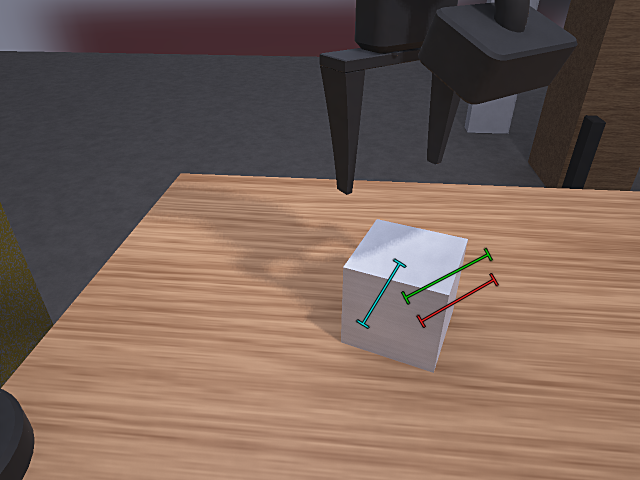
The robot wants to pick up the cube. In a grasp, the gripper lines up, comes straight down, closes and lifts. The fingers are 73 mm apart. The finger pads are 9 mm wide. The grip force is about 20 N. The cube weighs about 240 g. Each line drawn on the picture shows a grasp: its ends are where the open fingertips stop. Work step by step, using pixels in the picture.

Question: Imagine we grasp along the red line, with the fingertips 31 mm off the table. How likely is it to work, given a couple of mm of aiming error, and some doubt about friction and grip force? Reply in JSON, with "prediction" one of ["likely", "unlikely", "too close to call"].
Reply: Open fingertips: [421, 321] and [494, 279]
Way in: a finger hits the cube at [428, 284].
Answer: {"prediction": "unlikely"}
